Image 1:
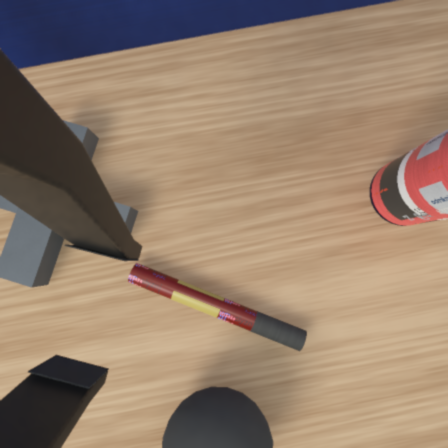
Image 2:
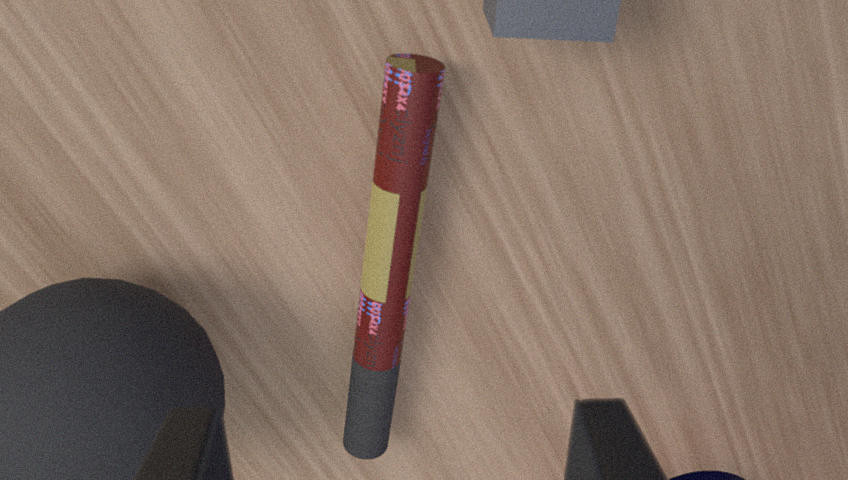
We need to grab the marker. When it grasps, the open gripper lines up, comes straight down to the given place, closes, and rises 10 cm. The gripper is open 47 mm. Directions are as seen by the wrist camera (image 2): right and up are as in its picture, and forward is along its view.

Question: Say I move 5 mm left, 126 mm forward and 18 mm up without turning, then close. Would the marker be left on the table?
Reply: Yes.

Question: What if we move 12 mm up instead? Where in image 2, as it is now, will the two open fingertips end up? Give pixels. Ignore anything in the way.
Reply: (232, 385) and (566, 378)

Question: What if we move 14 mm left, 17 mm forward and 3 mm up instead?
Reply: (169, 422) and (460, 416)
